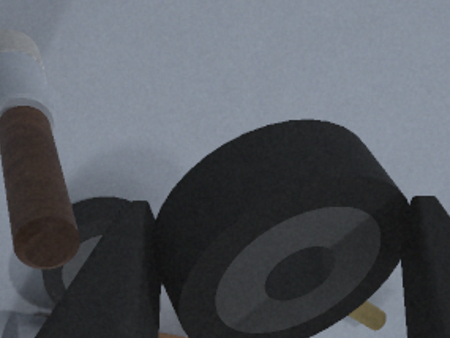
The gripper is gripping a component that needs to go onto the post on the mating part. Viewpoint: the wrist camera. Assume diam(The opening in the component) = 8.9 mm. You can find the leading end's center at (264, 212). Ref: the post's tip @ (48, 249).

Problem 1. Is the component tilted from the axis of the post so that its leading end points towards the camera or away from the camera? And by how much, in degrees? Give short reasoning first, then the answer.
Leading end at (264, 212)
10 mm back along its center line: (300, 273)
If it were straight, that would be at (294, 261)
The difference has a component of 14.7 px away from the camera
At about 6.66 px/mm, that's 14.7 / 6.66 = 2.2 mm
Its rear end leans asin(2.2 / 10) = 13° that way, so its leading end points towards the camera
=> towards, 13°
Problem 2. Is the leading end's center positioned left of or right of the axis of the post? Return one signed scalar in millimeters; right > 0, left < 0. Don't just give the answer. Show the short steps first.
Leading end at (264, 212), post at (48, 249)
Gap along the axis ≈ 12.7 mm
Pushed straight on, it lands at (232, 161)
Its miss has a component of 203.4 px right
Scale that way ≈ 7.72 px/mm
Offset = 203.4 / 7.72 = 26.3 mm
=> 26.3
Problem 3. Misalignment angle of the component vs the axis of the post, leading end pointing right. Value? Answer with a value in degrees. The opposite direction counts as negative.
-2
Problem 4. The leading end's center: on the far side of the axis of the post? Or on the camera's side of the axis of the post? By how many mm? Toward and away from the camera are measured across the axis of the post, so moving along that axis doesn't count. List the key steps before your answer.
Leading end at (264, 212), post at (48, 249)
Gap along the axis ≈ 12.7 mm
Pushed straight on, it lands at (232, 161)
Its miss has a component of 17.9 px towards the camera
Scale that way ≈ 6.35 px/mm
Offset = 17.9 / 6.35 = 2.8 mm
=> camera's side, 2.8 mm
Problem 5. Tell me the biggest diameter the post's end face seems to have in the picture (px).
46 px
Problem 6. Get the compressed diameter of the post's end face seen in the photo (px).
36 px
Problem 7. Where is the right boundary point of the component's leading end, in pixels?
(369, 168)
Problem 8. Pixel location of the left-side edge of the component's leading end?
(152, 260)
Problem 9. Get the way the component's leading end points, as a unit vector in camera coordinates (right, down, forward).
[-0.42, -0.71, 0.57]
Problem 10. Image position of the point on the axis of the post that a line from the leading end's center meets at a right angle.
(60, 311)
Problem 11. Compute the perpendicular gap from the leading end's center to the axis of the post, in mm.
26.5 mm
